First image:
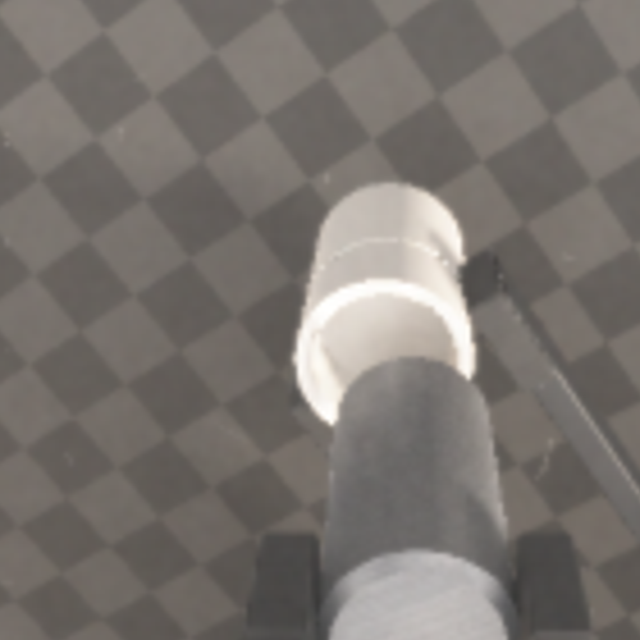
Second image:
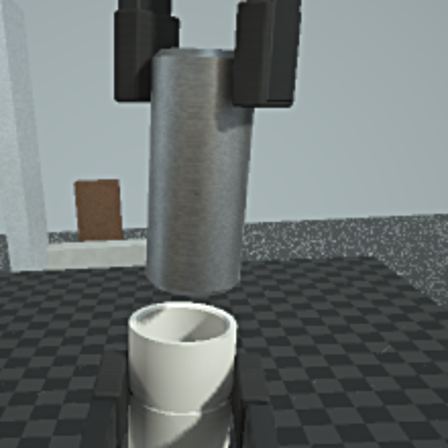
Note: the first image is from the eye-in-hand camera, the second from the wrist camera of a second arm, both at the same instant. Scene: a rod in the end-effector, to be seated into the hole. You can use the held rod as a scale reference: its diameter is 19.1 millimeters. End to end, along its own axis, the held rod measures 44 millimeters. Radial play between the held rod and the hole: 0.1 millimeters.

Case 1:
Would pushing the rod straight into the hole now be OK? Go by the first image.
Not yet. Move the rod 3.7 mm to the left and 2.8 mm toward the viewer. Then push it straight in.
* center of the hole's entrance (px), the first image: (384, 362)
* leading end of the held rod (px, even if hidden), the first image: (411, 421)
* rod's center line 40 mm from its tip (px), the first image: (417, 620)
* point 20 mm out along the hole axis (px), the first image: (380, 436)
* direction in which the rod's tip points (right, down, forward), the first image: [0.03, -0.40, 0.92]
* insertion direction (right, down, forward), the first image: [0.05, -0.40, 0.92]
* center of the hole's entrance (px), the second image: (182, 321)
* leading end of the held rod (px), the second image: (192, 281)
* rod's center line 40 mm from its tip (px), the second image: (204, 75)
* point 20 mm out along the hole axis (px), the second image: (186, 232)
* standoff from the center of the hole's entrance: 10.7 mm
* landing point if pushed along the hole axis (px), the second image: (190, 330)
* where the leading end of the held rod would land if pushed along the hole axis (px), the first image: (411, 382)
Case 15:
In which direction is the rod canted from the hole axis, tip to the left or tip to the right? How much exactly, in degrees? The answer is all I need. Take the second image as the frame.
left, 1°
